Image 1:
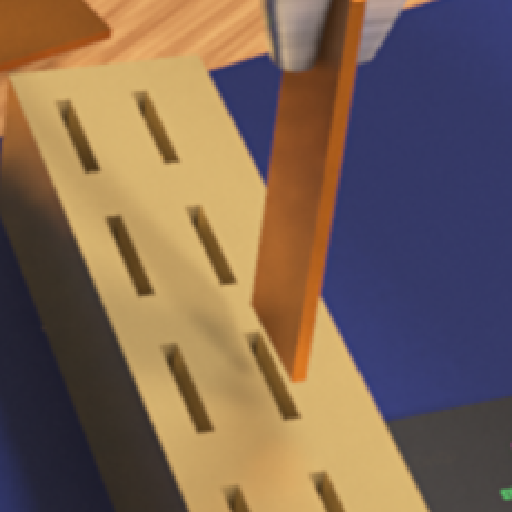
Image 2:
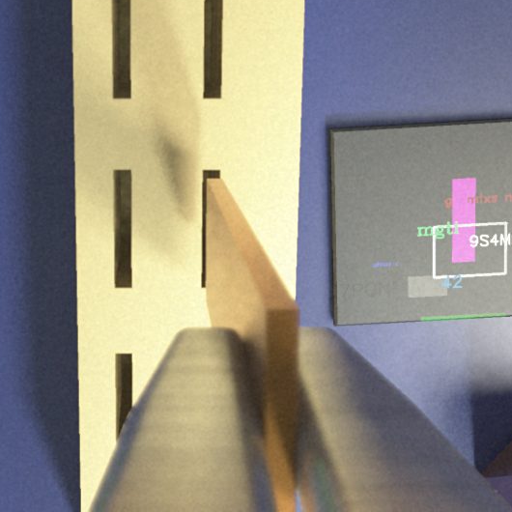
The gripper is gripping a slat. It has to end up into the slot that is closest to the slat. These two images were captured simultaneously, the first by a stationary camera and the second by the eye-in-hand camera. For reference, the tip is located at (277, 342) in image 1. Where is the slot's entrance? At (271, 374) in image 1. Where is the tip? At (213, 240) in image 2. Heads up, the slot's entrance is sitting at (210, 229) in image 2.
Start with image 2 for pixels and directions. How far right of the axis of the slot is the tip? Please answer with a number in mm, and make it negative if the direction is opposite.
0.1
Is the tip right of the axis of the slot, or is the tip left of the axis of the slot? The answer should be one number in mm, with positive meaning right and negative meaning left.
0.1
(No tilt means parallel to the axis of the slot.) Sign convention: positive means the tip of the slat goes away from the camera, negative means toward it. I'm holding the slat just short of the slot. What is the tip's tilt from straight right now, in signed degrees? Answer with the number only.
4
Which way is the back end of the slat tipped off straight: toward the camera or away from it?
The back end is tipped toward the camera.
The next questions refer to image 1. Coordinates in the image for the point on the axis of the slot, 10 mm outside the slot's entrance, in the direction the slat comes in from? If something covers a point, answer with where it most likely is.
(279, 334)
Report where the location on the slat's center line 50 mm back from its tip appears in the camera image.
(312, 111)
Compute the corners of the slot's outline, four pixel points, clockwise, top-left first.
(242, 333), (260, 330), (301, 418), (283, 420)
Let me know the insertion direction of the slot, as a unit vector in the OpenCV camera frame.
[-0.09, 0.74, 0.67]
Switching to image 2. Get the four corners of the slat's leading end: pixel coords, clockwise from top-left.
(206, 178), (222, 178), (221, 301), (205, 301)
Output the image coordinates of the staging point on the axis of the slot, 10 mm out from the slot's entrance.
(214, 245)
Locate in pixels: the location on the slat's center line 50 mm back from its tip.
(243, 329)
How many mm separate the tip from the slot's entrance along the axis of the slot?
7.8 mm
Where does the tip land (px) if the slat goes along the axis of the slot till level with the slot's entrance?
(210, 228)
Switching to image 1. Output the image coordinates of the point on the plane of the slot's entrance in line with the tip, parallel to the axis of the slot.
(271, 374)
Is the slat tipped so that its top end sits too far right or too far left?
left
